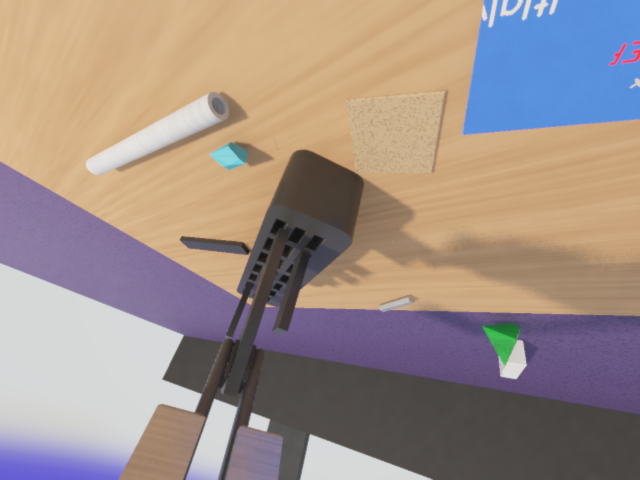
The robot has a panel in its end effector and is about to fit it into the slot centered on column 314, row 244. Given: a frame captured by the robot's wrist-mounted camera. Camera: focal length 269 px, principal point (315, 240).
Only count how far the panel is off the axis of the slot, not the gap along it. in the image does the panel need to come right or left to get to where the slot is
right
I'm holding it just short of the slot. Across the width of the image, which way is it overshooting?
To the left.
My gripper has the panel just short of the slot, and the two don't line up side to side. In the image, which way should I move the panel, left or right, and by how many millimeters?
Right, 18.2 mm
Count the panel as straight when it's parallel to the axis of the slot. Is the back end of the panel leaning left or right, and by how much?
Right, 2°
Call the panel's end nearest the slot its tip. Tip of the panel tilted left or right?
Left
